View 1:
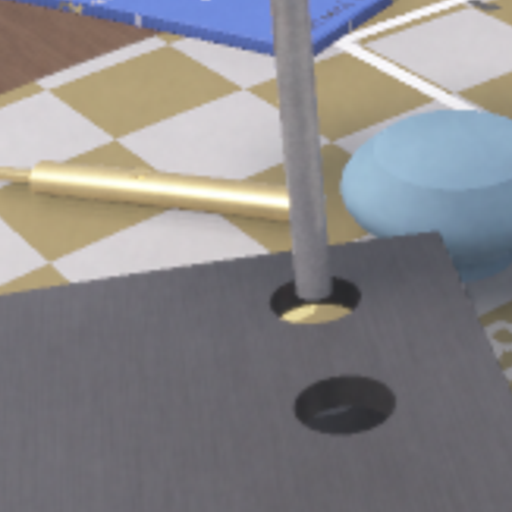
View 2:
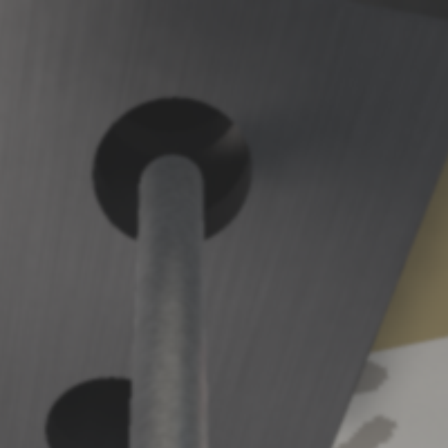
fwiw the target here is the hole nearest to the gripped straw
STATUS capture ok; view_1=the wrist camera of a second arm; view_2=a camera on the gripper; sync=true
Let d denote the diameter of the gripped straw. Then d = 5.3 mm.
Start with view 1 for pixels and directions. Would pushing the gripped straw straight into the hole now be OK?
Yes. It's lined up and straight, so guide it straight in.
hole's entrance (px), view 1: (315, 298)
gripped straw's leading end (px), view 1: (314, 291)
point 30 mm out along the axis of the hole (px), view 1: (298, 114)
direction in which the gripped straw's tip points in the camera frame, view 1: [0.04, 0.77, 0.63]
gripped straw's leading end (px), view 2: (171, 184)
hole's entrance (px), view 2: (171, 176)
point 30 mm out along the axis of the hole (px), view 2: (169, 388)
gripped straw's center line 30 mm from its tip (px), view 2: (169, 401)
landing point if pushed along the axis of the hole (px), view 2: (171, 176)
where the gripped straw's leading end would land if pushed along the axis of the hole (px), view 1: (315, 299)

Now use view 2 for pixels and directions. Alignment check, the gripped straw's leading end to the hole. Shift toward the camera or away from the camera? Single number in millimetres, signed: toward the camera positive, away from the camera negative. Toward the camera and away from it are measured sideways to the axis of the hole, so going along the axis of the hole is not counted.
0
